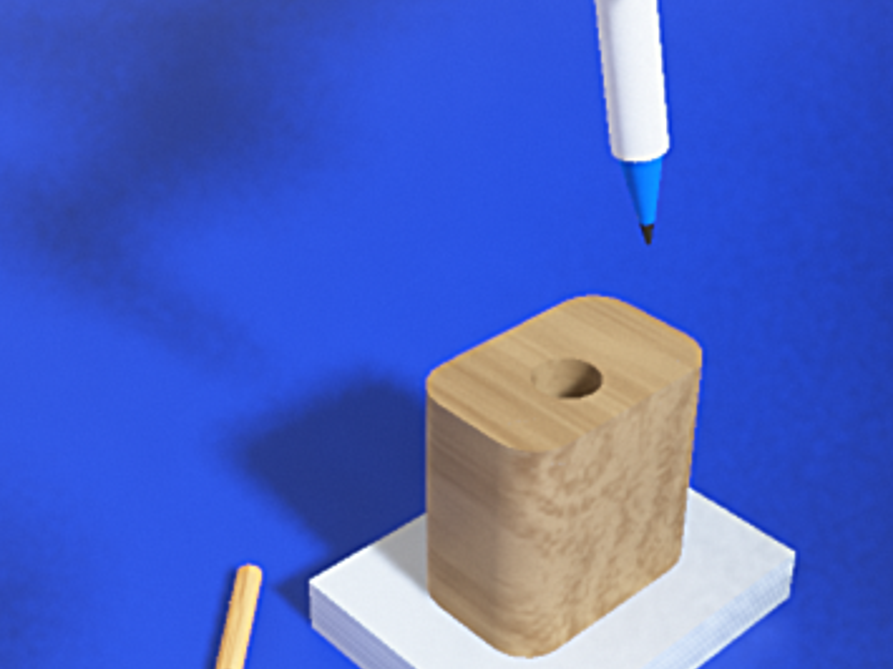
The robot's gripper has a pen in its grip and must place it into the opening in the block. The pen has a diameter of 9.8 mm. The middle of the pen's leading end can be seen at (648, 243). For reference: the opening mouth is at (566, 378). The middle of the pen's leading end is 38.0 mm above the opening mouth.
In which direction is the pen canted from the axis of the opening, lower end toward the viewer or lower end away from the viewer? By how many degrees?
4° away
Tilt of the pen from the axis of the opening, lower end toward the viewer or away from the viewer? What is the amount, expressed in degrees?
4° away
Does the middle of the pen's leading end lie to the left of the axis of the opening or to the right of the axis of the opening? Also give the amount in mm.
14 mm right
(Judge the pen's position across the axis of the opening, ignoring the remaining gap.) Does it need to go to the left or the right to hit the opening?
left
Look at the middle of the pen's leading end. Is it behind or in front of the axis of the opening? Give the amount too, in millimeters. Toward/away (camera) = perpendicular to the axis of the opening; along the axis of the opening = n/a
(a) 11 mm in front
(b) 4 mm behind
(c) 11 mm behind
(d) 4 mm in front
a
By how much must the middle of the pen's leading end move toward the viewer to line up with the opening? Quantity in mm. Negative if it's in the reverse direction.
-11
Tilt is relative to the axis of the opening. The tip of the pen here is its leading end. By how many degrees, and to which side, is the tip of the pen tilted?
8° to the right
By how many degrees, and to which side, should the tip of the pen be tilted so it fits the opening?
8° to the left
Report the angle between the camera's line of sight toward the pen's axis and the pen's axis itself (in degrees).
56
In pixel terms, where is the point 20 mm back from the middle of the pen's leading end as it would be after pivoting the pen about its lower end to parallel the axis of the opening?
(656, 143)
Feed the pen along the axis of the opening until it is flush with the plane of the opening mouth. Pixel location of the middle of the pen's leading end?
(634, 415)
